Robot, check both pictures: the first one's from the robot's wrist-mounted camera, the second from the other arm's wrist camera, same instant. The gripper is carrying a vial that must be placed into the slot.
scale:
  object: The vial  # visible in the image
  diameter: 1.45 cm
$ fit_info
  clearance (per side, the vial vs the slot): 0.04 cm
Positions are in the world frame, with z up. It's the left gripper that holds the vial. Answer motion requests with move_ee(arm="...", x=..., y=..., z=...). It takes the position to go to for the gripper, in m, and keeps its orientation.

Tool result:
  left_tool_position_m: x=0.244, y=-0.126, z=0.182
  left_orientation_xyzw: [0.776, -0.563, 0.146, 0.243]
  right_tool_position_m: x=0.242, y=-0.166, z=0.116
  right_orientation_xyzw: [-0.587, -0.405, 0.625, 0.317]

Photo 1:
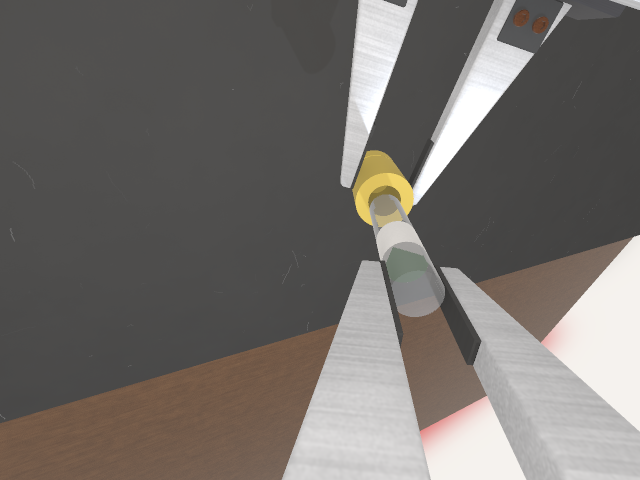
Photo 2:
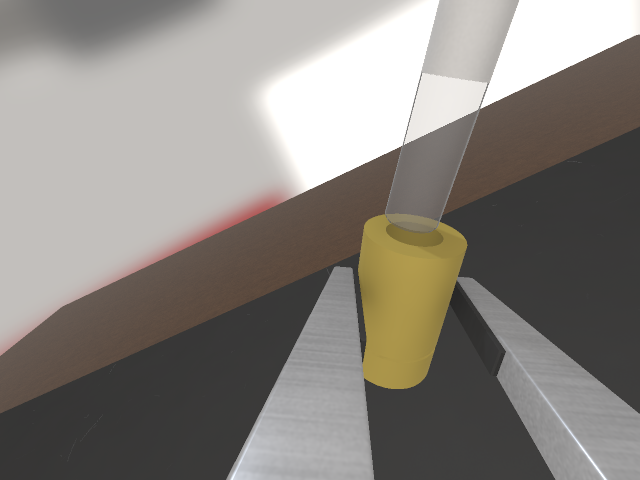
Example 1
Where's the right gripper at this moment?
x=0.242, y=-0.166, z=0.116
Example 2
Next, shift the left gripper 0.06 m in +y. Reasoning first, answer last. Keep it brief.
Now at x=0.244, y=-0.126, z=0.182
Move by x=0.000, y=0.060, z=0.000
x: 0.244 + 0.000 = 0.244
y: -0.126 + 0.060 = -0.066
z: 0.182 + 0.000 = 0.182
Final answer: move_ee(arm="left", x=0.244, y=-0.066, z=0.182)
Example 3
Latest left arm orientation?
[0.776, -0.563, 0.146, 0.243]
